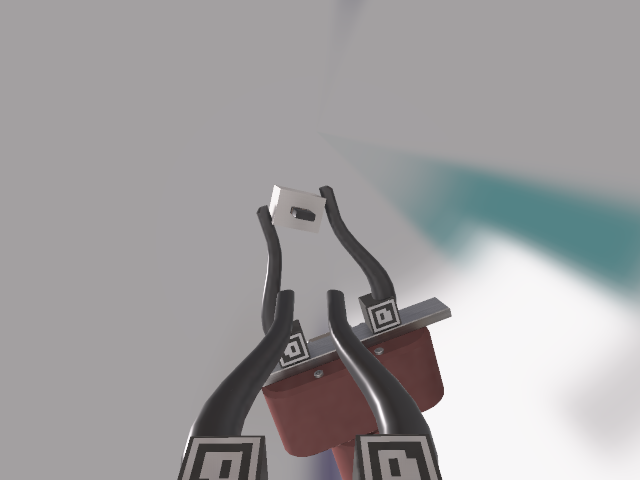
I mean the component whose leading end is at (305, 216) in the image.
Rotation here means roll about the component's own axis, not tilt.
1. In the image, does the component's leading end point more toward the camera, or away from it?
toward
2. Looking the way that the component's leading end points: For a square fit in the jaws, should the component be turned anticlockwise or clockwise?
clockwise
